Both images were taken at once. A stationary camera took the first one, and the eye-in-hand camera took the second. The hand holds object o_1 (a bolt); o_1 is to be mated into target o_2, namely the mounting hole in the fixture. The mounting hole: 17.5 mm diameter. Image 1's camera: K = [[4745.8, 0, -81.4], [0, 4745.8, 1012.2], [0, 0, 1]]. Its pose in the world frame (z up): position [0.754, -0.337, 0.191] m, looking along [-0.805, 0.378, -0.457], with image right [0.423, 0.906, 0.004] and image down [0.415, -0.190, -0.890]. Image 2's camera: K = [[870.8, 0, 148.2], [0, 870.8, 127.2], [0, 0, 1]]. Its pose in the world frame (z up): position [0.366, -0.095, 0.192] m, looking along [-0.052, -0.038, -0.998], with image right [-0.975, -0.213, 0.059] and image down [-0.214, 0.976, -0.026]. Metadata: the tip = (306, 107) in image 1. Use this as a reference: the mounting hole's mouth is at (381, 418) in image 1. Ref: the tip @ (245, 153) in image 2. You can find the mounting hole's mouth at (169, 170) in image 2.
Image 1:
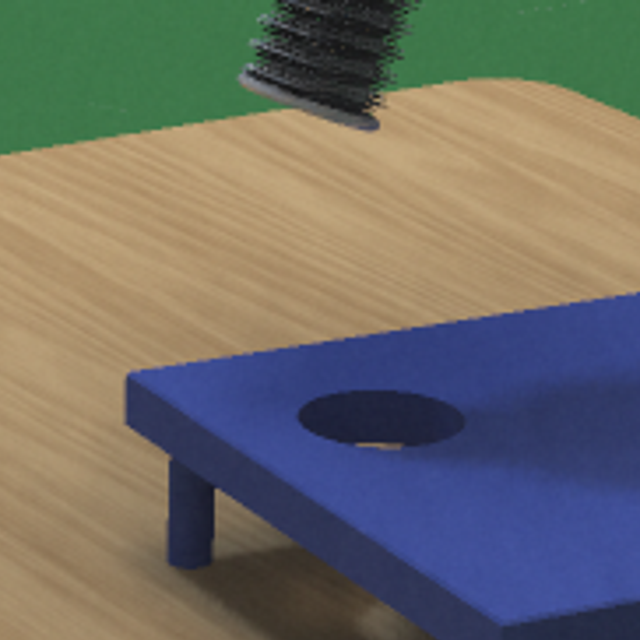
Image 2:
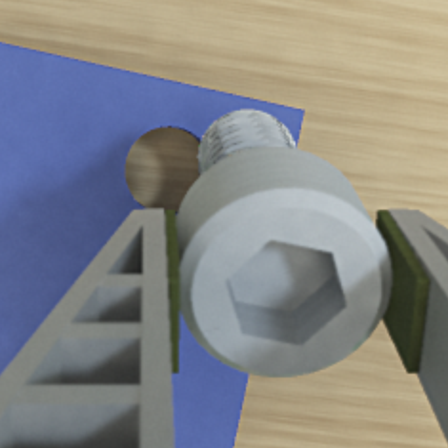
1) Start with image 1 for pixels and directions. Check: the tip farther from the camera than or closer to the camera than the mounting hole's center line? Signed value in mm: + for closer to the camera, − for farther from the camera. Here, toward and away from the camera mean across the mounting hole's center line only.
-5
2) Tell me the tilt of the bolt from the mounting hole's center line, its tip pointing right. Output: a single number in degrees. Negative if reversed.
-17
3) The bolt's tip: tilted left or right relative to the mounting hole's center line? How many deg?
left, 17°
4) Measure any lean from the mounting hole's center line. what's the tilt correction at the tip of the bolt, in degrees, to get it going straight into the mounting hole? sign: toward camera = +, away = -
-12°
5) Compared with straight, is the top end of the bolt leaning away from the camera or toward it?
Away
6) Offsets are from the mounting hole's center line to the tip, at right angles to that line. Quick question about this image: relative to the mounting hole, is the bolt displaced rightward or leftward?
It's displaced leftward.
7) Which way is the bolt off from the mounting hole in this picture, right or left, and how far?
Left, 9 mm
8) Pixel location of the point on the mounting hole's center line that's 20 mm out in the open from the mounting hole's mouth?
(390, 233)
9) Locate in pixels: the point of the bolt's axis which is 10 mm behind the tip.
(340, 13)
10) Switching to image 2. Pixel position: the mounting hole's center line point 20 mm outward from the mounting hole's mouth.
(178, 173)
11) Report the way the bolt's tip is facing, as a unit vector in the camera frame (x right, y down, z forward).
[0.00, -0.33, 0.94]
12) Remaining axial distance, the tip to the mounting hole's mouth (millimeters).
31 mm
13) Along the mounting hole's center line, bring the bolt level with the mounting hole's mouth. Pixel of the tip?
(218, 153)
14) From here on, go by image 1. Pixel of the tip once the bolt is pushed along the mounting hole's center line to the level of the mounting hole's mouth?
(294, 399)
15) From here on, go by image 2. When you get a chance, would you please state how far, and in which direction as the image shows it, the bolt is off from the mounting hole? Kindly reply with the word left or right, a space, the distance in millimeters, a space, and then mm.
right 10 mm
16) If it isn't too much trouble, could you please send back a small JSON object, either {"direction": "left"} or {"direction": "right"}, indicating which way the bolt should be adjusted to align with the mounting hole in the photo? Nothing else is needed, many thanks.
{"direction": "left"}
